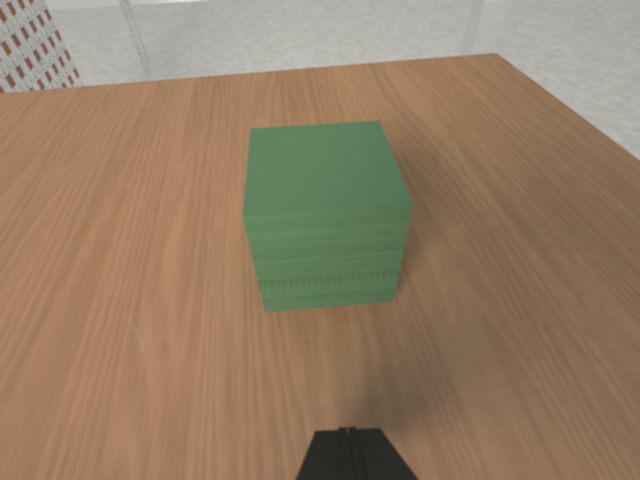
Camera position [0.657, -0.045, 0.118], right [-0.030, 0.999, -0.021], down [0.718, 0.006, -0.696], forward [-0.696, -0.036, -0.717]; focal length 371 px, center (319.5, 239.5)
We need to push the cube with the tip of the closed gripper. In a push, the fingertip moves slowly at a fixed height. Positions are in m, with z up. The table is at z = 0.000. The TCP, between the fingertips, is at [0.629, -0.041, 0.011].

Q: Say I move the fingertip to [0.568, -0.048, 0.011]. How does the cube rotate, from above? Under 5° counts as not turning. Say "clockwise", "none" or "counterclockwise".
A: none

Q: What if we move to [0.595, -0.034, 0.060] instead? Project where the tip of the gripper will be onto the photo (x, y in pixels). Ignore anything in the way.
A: [380, 223]
